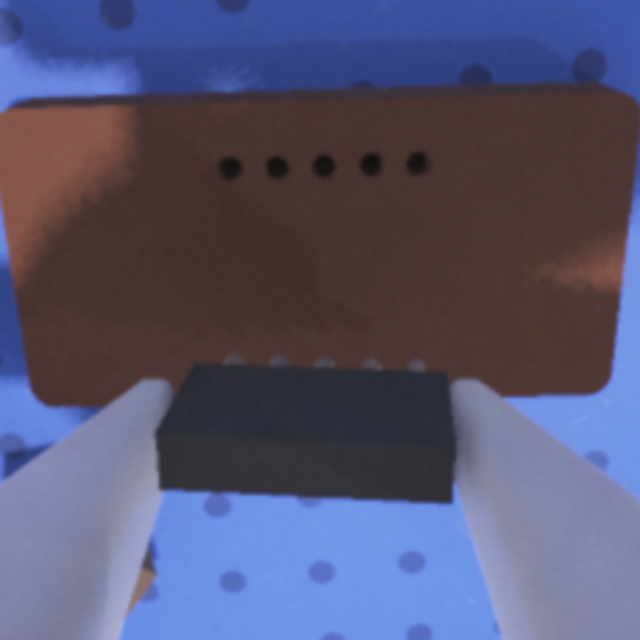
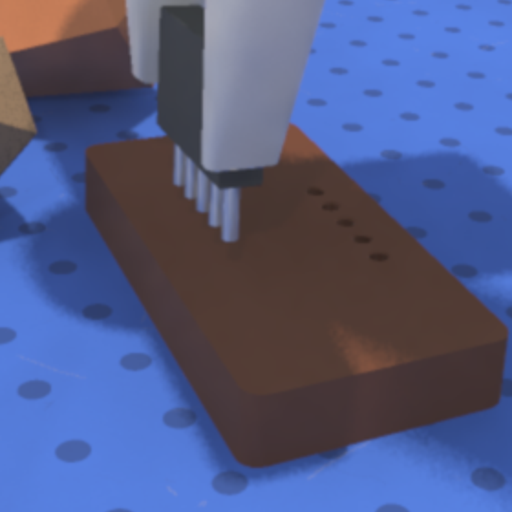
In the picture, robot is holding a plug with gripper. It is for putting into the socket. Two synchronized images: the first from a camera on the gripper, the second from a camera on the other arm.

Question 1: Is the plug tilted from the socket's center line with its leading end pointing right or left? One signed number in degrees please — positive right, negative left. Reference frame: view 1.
+5
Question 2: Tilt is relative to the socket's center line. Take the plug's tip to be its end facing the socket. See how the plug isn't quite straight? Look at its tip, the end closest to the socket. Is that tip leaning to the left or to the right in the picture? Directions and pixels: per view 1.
Right
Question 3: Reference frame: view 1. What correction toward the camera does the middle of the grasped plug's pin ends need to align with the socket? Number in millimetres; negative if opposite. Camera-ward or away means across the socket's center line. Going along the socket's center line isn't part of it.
+33.1
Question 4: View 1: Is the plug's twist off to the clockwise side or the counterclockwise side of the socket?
clockwise
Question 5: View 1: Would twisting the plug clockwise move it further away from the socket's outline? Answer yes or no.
Yes
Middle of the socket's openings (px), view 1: [323, 166]
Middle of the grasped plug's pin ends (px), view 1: [325, 365]
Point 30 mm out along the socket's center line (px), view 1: [326, 209]
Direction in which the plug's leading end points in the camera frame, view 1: [0.10, -0.36, 0.93]
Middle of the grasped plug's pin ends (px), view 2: [204, 209]
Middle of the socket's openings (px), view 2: [345, 221]
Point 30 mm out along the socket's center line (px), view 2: [355, 96]
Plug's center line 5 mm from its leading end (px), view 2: [205, 186]
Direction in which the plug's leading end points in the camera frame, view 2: [-0.07, 0.97, 0.23]
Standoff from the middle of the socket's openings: 8.2 mm
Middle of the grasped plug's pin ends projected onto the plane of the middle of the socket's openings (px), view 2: [202, 244]
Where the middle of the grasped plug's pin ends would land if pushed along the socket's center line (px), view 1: [324, 347]
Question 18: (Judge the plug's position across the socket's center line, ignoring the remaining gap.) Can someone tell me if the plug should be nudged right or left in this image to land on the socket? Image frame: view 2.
It should be nudged right.
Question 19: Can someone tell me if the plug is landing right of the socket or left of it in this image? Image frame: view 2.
It's landing left of it.
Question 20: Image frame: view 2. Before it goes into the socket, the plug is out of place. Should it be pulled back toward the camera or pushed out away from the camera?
Pushed out
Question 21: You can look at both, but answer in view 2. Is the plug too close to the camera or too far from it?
Too close
